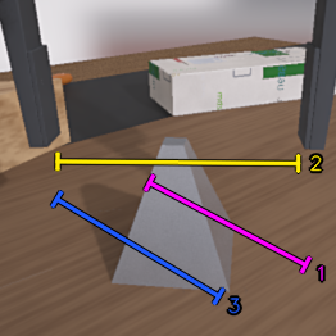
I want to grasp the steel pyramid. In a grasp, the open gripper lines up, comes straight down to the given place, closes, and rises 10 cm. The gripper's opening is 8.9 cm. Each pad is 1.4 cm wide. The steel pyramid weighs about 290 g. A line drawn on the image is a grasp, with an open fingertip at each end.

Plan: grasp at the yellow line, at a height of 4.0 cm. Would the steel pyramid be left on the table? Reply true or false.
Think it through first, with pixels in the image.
Open fingertips: (57, 161) and (298, 163)
Way in: clear.
The fingers overlap it by 0.8 cm from their tips.
Width at the pads: 1.3 cm
Once gripped, the pads press on it about 20° from head-on.
Weight: about 290 g
Center of mass: (177, 221), 0.0 cm horizontally from the middle of where it's gripped
The pads can hold that.
Answer: false
